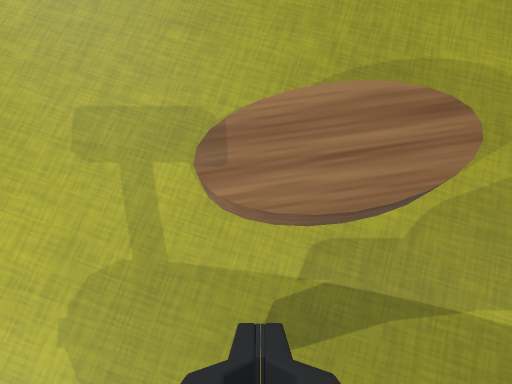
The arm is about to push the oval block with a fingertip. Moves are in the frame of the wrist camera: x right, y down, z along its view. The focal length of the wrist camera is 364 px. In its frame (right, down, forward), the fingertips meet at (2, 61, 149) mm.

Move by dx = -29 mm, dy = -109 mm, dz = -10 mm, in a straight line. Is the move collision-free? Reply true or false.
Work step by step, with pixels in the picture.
Path of the gripper's tip: (260, 341) to (185, 67)
Height above the table: 7 mm to 48 mm
Nothing is in the way.
Answer: true

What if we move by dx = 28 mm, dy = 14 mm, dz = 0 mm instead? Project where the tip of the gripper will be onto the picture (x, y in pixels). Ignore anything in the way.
(327, 375)

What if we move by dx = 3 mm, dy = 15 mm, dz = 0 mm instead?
(267, 377)
